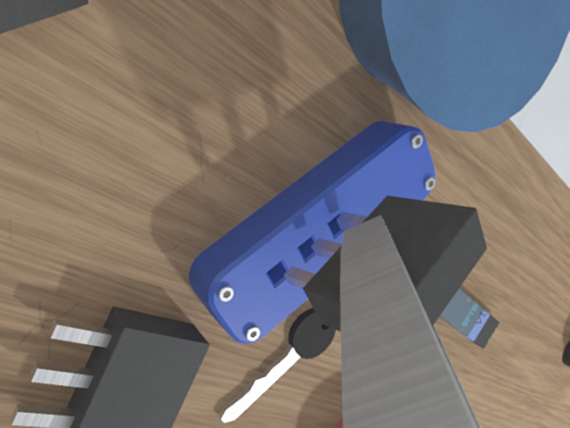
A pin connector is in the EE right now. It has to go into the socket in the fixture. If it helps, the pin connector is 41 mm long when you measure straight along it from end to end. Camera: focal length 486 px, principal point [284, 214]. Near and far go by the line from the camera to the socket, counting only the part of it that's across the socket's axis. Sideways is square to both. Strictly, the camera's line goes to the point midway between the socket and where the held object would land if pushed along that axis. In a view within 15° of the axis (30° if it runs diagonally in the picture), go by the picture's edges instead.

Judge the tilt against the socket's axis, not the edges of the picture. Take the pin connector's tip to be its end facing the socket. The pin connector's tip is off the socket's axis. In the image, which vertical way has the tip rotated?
Down
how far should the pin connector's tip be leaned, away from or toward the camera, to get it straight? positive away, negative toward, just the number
+4°
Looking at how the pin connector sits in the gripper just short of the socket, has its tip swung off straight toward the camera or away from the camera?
Its tip has swung 4° toward the camera.
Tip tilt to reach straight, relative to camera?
4° away from the camera.
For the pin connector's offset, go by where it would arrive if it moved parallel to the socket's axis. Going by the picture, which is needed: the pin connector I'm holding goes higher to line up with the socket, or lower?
lower
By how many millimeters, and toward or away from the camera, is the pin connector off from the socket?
2.2 mm toward the camera.
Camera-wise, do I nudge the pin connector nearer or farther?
farther
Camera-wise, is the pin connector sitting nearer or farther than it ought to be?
nearer
